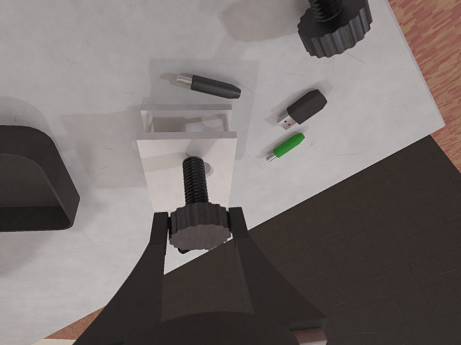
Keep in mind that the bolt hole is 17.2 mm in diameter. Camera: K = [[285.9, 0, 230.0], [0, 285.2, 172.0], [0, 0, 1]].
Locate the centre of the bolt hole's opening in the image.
(200, 170)
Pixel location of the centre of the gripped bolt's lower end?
(193, 162)
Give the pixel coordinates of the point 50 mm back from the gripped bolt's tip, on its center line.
(199, 224)
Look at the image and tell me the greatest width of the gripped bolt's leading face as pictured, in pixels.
20 px
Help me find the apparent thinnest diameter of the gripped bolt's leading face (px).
12 px
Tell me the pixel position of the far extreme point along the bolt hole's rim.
(200, 177)
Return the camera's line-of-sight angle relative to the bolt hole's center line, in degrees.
50 degrees
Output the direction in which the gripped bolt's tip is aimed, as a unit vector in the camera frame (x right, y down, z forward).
[-0.16, -0.81, 0.57]
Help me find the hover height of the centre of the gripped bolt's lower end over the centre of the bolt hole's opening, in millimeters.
5.1 mm
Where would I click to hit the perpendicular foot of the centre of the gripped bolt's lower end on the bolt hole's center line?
(200, 175)
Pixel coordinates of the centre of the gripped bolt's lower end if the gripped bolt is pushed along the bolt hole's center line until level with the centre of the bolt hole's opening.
(192, 157)
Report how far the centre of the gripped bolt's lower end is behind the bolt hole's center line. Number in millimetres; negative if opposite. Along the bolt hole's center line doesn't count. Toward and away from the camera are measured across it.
-15.8
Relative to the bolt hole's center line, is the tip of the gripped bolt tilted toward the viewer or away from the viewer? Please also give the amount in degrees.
toward, 3 degrees
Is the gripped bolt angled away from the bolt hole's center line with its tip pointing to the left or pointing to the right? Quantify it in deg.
left, 3 degrees
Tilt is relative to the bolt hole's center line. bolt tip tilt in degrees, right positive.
-3
